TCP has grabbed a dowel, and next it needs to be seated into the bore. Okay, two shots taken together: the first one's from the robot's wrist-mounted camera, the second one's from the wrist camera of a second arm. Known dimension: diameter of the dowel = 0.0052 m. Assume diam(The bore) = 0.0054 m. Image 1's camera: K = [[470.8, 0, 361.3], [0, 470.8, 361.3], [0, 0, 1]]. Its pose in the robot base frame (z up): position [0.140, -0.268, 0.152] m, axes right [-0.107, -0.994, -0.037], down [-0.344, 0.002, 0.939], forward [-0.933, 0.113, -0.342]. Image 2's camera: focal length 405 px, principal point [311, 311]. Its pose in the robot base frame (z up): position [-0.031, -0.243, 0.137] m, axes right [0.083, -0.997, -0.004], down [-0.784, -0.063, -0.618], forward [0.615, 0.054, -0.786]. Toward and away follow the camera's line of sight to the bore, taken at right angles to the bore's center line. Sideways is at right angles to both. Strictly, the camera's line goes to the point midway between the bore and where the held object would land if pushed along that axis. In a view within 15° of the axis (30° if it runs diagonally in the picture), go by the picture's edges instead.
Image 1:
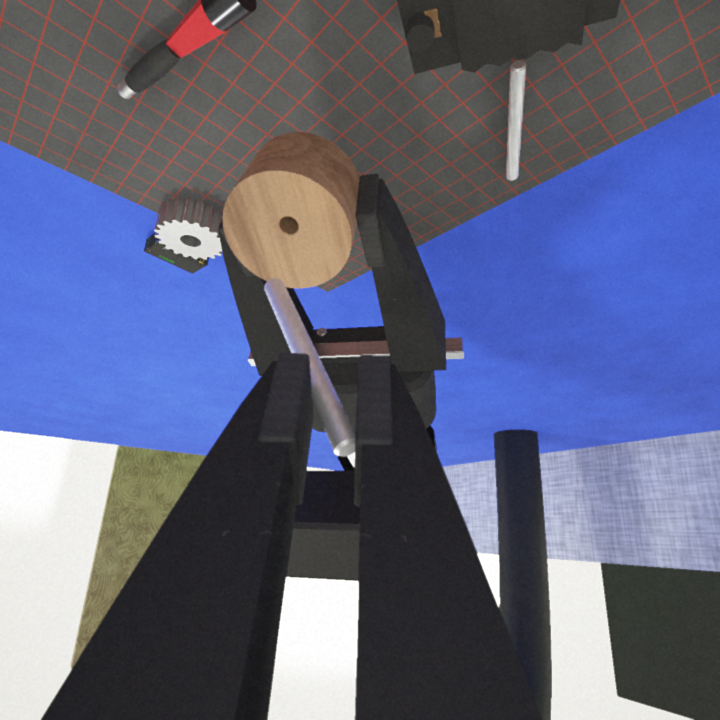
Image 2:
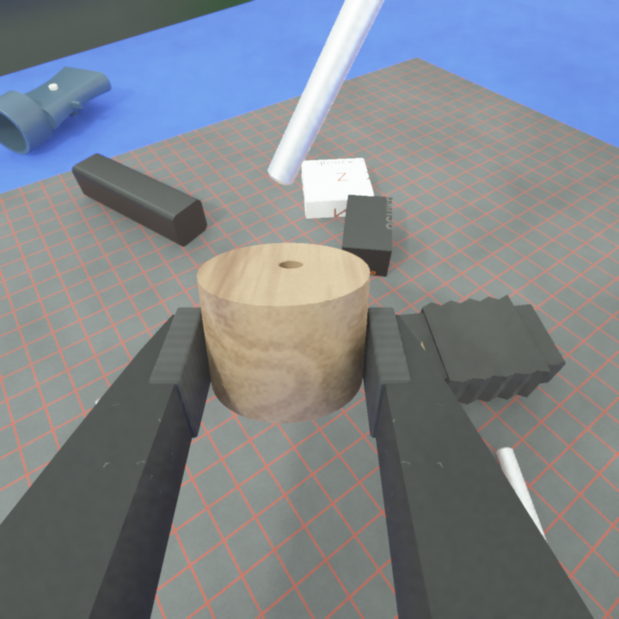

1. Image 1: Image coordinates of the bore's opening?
[288, 225]
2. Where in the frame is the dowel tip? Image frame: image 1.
[273, 285]
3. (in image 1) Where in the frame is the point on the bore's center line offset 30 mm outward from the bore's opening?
[260, 290]
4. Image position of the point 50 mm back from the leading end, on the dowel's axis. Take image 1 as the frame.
[341, 433]
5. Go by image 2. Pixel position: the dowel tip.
[278, 179]
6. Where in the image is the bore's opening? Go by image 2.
[290, 263]
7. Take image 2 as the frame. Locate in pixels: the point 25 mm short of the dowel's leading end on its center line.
[346, 37]
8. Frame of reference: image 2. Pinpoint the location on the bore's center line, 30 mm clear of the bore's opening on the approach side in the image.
[287, 114]
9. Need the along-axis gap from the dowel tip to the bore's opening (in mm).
19 mm
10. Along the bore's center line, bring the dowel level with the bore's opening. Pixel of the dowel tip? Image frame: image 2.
[282, 274]
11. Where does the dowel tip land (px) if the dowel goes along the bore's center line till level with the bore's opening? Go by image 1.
[289, 246]
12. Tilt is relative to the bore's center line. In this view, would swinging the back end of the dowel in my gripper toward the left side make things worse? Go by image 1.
No
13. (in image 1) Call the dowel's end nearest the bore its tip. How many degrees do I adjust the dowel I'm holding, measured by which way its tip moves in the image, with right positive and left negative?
26°
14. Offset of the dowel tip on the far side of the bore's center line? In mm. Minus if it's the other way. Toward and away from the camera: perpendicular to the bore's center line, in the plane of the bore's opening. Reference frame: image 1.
6
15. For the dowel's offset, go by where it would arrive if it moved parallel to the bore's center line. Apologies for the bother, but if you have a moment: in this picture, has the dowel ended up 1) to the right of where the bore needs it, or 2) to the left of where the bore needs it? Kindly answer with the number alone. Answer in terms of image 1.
1
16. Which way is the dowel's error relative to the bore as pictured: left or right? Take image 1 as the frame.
Right
